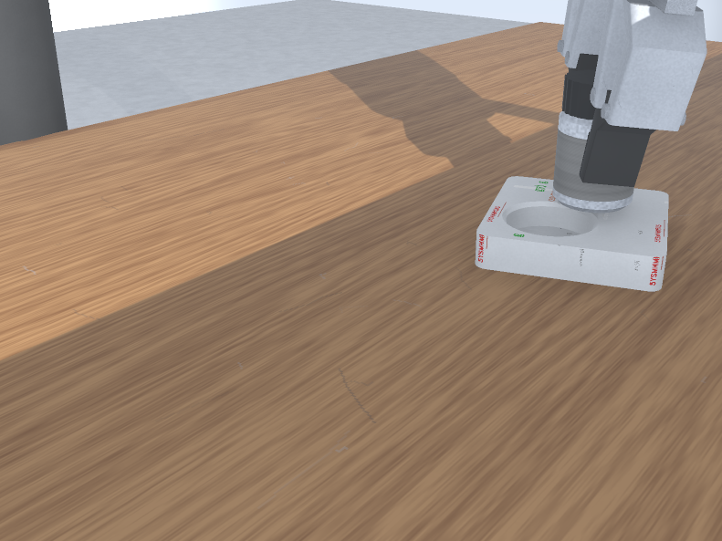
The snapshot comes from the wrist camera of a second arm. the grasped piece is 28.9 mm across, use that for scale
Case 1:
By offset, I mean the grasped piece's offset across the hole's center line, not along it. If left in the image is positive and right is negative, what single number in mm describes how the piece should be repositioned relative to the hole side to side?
+14 mm
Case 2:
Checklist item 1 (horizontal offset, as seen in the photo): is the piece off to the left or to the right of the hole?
Right
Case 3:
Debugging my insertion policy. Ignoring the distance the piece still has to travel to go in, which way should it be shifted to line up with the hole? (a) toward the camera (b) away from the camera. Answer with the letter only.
a
